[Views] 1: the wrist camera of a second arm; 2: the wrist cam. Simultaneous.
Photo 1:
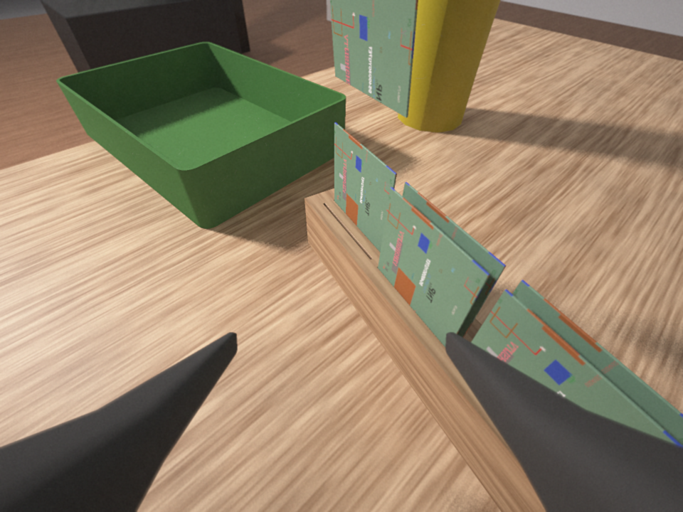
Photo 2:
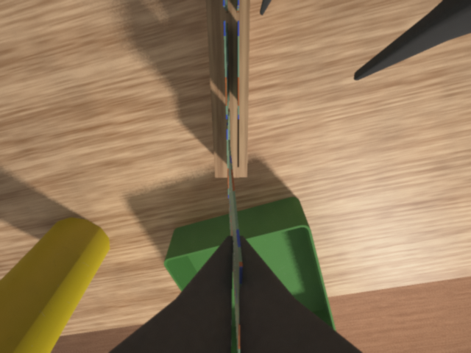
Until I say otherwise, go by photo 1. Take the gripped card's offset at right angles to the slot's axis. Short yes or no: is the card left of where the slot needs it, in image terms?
No
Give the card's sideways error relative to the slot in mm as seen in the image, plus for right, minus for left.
+6.7 mm
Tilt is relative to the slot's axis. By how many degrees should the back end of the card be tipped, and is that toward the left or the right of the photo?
4.5°, toward the right.
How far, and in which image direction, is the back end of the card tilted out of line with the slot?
4.5° to the left
